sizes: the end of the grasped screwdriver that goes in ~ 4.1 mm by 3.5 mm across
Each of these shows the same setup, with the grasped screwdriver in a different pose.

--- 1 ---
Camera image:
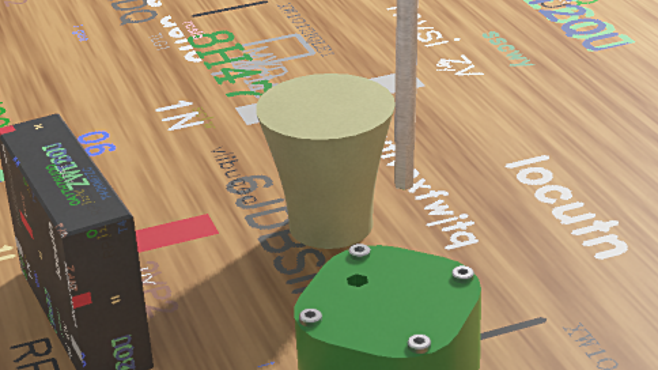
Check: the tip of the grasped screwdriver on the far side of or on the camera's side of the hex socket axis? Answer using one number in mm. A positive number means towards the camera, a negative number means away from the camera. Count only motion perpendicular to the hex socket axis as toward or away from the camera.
0.1

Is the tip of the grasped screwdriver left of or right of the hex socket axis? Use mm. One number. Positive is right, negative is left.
9.9
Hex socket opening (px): (357, 280)

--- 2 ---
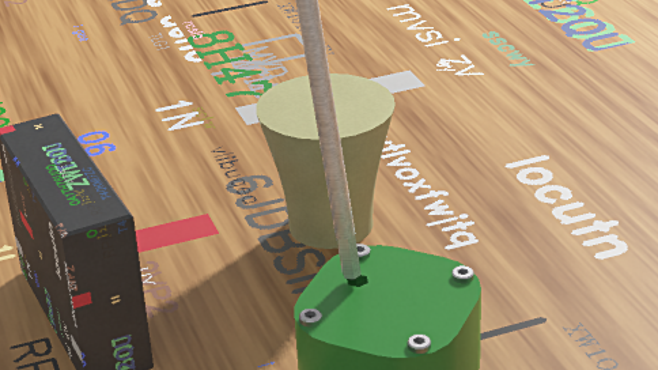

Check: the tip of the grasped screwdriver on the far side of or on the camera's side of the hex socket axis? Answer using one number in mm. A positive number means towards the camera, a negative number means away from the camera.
0.3

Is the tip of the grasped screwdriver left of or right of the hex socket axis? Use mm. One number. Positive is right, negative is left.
-1.1
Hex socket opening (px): (357, 280)

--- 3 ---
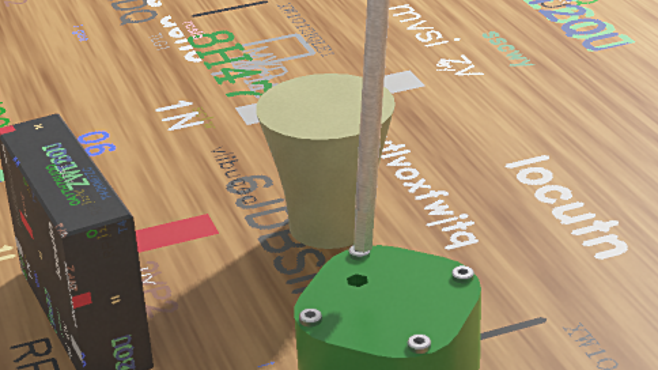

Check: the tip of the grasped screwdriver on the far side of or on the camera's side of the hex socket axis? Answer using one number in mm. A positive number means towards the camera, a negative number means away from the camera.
0.6

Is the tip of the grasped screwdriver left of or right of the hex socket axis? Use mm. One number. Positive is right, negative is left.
1.3
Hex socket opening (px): (357, 280)

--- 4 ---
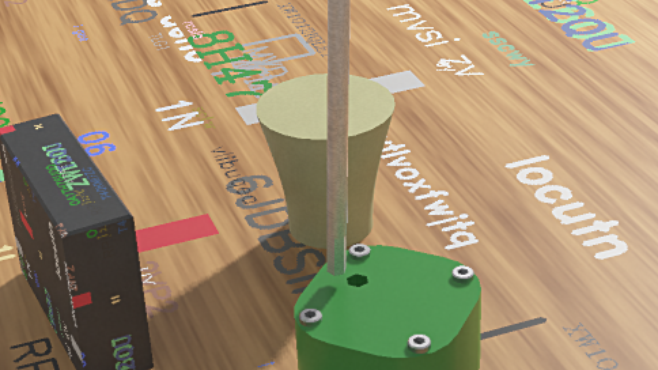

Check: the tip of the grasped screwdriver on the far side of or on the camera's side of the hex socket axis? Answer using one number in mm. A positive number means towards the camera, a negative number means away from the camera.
-0.4

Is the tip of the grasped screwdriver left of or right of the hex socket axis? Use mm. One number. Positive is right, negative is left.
-4.2
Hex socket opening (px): (357, 280)

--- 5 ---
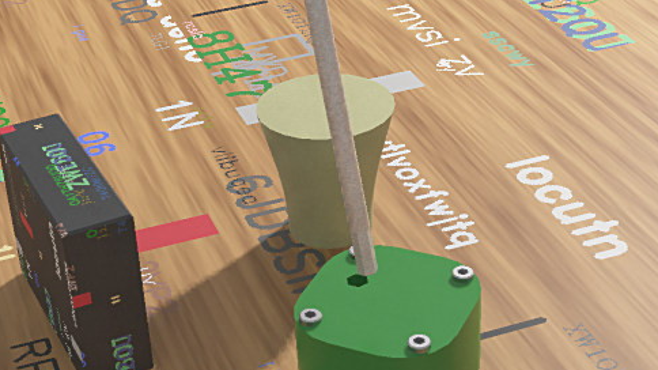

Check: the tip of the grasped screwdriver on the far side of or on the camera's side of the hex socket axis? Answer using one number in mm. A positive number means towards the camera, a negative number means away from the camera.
10.8

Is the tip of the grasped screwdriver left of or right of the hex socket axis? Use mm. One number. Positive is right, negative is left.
2.2
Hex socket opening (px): (357, 280)

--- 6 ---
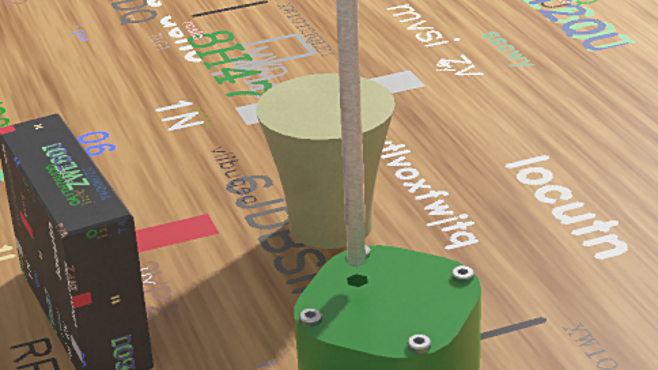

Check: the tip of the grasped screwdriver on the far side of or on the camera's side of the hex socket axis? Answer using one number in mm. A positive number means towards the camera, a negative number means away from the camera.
0.0

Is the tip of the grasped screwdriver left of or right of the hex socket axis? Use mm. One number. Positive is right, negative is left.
0.0
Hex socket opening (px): (357, 280)

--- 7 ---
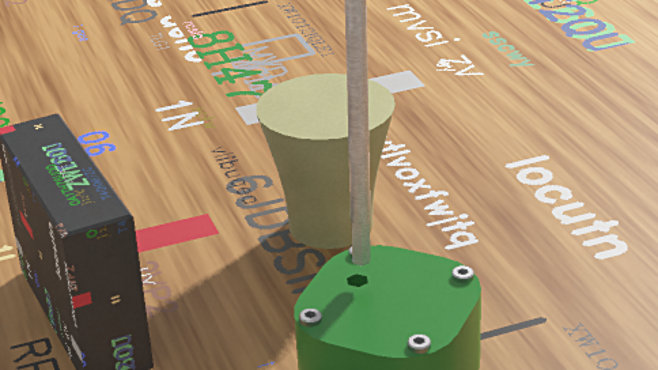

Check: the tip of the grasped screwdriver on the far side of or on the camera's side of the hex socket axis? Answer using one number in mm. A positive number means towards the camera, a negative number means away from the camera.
-0.5

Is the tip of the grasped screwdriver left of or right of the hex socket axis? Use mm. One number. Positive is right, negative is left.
1.0
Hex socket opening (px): (357, 280)
